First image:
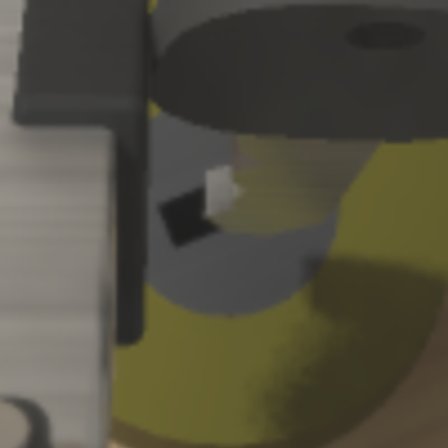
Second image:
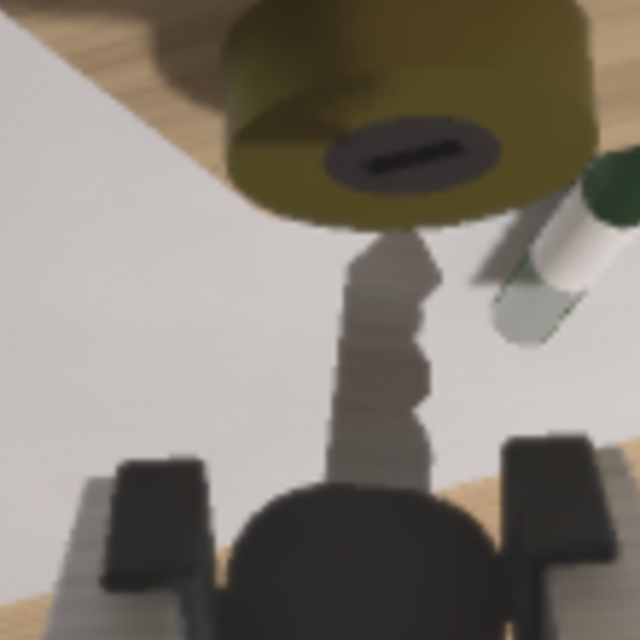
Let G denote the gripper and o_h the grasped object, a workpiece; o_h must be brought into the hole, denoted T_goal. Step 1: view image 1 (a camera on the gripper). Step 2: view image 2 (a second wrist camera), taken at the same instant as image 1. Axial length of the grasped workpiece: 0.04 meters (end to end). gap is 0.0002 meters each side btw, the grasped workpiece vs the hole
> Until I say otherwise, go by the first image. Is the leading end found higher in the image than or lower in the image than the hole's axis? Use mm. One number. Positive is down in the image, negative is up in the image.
2.4

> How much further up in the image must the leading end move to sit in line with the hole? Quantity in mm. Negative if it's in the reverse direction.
2.4

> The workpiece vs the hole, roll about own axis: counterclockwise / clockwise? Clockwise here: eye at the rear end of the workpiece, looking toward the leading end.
clockwise

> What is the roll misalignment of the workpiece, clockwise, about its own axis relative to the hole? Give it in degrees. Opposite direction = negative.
23

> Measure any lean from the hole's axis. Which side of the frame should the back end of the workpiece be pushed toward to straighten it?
Left

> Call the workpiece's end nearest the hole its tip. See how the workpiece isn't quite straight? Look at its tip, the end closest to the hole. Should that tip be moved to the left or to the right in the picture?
Right

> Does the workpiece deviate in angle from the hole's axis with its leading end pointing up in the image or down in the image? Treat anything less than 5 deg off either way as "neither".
neither

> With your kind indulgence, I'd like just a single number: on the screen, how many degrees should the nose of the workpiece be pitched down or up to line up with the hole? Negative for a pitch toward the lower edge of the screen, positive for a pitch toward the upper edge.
+3°
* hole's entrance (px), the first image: x=226, y=201
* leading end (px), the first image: x=248, y=211
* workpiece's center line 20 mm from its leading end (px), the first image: x=318, y=103
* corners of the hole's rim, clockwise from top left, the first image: x=156, y=205, x=278, y=154, x=296, y=198, x=174, y=250
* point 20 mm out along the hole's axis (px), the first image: x=233, y=114
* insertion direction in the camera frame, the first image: [-0.03, 0.47, 0.88]
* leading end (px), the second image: x=403, y=237
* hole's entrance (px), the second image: x=412, y=157
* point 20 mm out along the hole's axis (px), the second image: x=429, y=406
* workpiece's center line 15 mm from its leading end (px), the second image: x=383, y=432
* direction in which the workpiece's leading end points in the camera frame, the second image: [0.10, -0.98, 0.17]
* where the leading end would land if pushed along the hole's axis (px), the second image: x=396, y=144
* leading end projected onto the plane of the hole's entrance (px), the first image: x=246, y=241

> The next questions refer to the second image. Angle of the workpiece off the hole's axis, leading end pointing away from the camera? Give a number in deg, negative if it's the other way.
-3
